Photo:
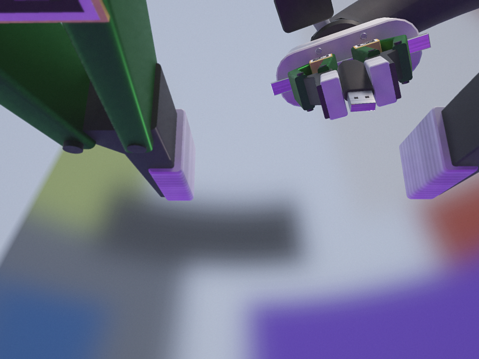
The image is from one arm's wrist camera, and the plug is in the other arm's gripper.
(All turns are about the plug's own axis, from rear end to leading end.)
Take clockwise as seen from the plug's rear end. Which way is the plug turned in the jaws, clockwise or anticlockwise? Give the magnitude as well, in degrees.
Anticlockwise, 15 deg
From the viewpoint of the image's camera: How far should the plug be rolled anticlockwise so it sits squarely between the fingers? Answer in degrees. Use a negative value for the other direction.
+15
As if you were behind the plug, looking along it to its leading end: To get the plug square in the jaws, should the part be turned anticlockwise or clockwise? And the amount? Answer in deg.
Clockwise, 15 deg
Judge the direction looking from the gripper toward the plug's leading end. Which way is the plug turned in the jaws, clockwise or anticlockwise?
Anticlockwise
